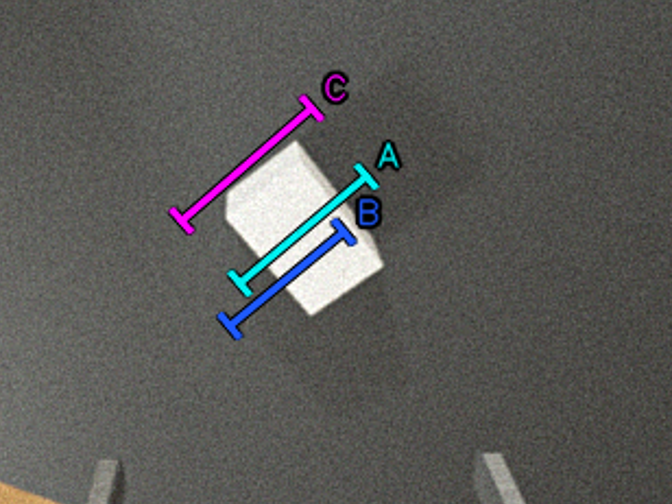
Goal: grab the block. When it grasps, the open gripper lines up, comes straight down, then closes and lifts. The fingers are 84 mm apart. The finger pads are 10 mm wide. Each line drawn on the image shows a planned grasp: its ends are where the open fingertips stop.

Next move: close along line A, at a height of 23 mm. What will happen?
It's held firmly, and lifts cleanly.
